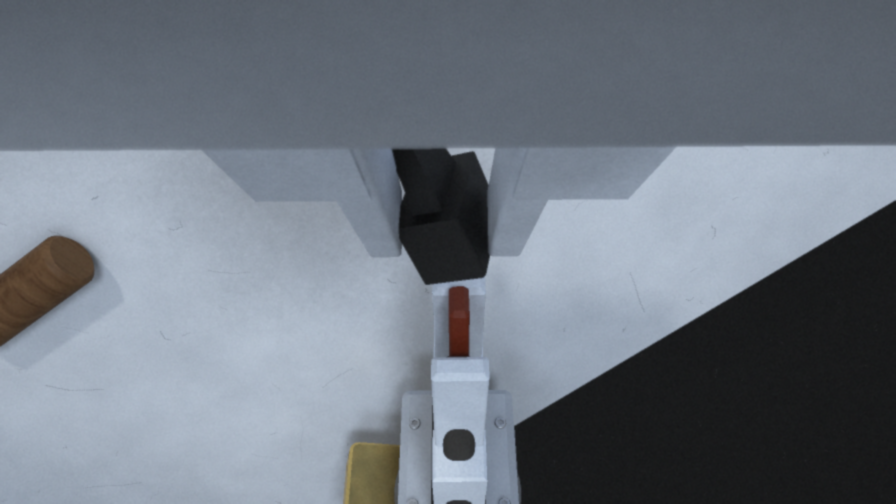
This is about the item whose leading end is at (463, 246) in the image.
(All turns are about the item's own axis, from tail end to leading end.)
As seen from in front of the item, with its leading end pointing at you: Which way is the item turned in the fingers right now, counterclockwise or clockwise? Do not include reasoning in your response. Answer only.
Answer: counterclockwise
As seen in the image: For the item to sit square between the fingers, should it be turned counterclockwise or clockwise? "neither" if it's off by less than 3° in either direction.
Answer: counterclockwise
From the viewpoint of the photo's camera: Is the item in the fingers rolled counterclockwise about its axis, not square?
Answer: no
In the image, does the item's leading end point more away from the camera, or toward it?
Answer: away
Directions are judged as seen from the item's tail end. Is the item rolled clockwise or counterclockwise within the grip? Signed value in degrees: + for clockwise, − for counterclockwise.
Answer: +11.7
